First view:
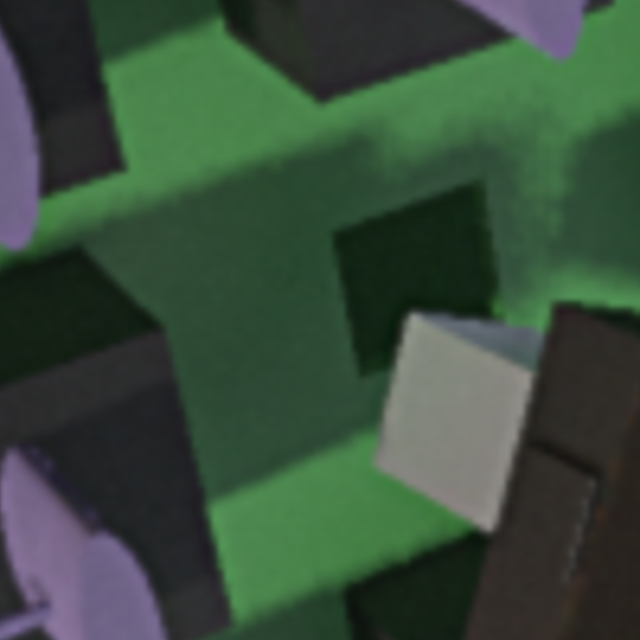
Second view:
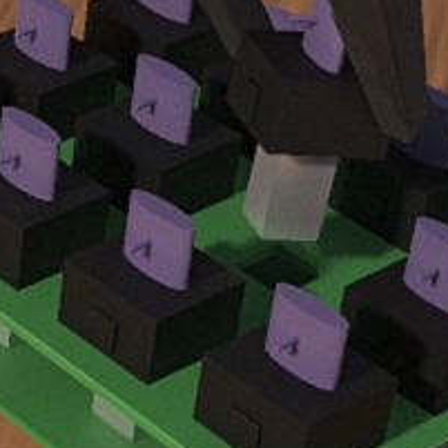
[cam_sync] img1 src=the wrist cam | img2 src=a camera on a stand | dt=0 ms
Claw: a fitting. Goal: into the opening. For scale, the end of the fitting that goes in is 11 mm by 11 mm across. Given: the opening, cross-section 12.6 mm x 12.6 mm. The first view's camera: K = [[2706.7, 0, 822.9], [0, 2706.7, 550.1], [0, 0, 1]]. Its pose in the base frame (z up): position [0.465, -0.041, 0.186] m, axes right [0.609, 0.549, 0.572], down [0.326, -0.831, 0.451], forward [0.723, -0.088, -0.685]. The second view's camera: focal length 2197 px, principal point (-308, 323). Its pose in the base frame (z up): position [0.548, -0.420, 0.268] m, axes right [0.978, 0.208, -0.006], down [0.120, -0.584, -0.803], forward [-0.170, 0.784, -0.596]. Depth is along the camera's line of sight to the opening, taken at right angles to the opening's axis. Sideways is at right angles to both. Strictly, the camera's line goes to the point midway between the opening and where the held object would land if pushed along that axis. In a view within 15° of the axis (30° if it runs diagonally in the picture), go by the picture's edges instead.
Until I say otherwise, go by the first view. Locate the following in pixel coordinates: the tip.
(449, 393)
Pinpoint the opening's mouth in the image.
(420, 278)
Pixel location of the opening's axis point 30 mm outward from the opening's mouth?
(632, 450)
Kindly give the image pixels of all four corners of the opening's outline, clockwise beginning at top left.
(330, 232), (483, 176), (505, 322), (358, 380)
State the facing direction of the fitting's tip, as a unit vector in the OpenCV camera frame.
[-0.68, -0.35, 0.64]
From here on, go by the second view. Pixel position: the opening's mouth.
(279, 269)
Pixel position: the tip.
(279, 227)
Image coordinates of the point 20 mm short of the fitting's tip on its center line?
(303, 130)
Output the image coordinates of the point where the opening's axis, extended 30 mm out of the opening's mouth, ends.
(304, 137)
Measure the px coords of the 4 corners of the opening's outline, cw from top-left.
(232, 265), (278, 244), (326, 274), (280, 296)
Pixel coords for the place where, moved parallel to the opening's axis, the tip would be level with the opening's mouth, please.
(268, 282)
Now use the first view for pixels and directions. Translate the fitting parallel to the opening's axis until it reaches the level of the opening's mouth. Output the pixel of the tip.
(367, 321)
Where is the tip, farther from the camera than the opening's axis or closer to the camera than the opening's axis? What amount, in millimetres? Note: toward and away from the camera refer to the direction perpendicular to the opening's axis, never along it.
1.2 mm closer
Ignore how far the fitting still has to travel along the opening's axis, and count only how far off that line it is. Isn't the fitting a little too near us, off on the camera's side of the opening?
Yes
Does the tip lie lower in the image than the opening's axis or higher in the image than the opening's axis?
Lower
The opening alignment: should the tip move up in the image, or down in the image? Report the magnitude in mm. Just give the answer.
5.0 mm up
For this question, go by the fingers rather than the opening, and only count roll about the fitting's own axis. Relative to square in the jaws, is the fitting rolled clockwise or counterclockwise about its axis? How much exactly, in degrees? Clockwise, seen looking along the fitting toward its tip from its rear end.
29.2° clockwise
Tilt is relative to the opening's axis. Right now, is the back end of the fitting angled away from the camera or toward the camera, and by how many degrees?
Away from the camera, 2.6 degrees
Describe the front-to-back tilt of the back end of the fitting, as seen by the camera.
Leaning away from the camera
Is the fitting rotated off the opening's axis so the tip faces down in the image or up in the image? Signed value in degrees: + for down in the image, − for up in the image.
+8.7
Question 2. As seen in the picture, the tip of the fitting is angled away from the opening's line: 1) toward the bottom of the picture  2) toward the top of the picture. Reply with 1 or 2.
1
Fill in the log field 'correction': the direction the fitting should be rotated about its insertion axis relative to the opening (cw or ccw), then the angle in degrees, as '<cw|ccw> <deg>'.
ccw 29.2
